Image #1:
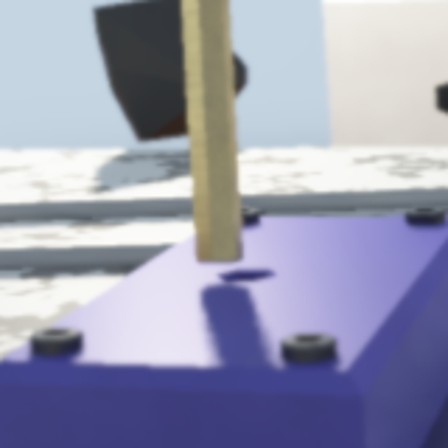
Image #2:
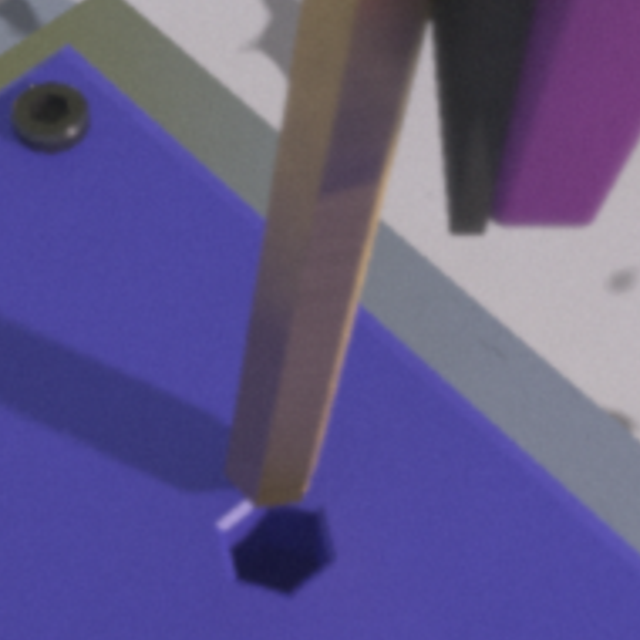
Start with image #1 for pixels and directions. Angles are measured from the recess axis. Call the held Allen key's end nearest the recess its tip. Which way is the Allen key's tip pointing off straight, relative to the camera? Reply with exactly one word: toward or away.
toward

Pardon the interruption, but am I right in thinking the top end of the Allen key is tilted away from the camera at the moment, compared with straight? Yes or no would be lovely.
Yes

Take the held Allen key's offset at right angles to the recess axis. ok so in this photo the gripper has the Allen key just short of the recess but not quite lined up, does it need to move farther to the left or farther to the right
farther to the right

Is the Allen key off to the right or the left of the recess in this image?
The left

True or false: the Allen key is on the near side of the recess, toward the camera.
True
